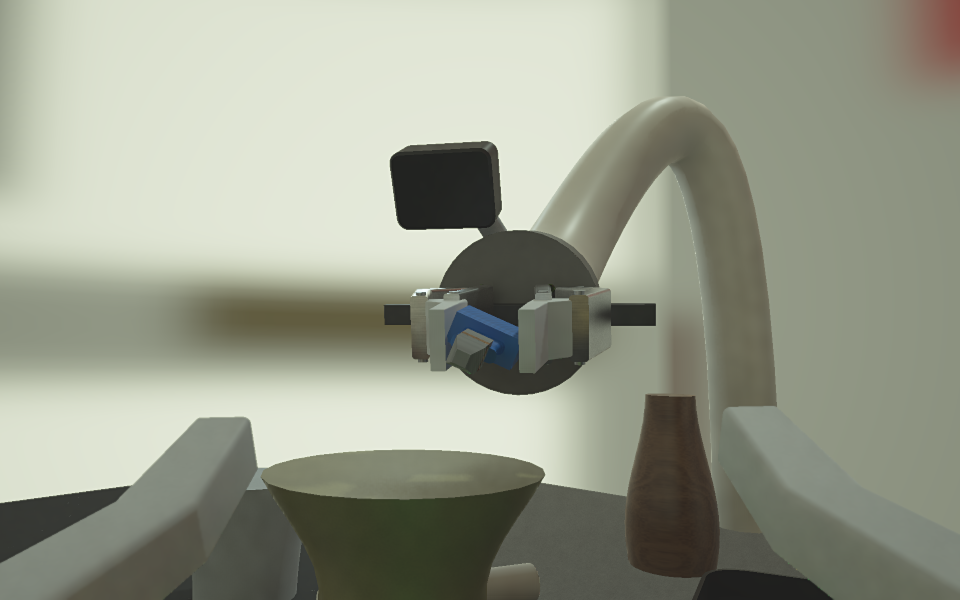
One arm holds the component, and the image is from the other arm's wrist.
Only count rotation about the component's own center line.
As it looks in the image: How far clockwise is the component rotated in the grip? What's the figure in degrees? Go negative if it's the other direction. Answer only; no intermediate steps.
24

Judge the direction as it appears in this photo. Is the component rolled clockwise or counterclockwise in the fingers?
Clockwise

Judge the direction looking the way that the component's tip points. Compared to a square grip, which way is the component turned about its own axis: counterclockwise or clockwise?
Counterclockwise

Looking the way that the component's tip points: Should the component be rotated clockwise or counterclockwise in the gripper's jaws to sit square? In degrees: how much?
24° clockwise
